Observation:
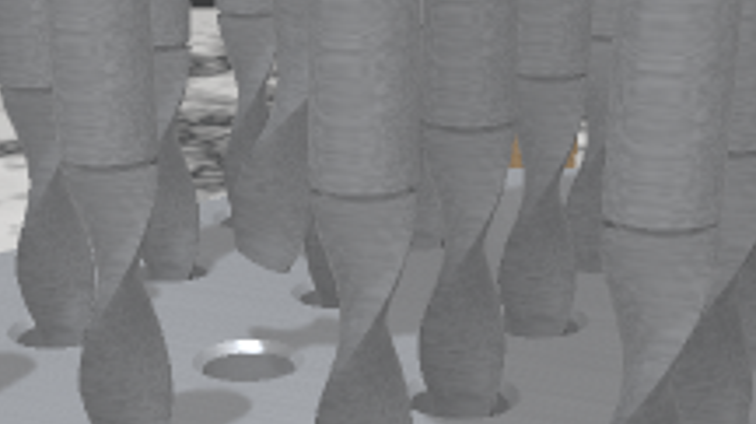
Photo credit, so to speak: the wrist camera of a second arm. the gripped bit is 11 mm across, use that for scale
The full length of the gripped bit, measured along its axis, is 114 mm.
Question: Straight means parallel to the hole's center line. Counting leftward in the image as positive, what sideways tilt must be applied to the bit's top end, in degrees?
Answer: 13°
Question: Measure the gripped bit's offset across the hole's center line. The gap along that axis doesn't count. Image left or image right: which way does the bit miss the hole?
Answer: Image right
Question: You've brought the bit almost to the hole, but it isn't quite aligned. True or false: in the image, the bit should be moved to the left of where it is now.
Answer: True
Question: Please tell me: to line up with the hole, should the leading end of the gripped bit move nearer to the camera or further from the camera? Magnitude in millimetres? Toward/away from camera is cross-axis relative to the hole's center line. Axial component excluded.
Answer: Nearer, 6 mm
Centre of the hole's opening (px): [248, 360]
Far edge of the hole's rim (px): [248, 343]
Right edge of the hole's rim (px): [295, 358]
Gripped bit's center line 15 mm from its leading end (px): [283, 151]
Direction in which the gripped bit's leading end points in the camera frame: [-0.20, 0.86, 0.46]
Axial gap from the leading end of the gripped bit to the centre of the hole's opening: 12 mm
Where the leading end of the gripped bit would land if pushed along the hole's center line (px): [264, 343]
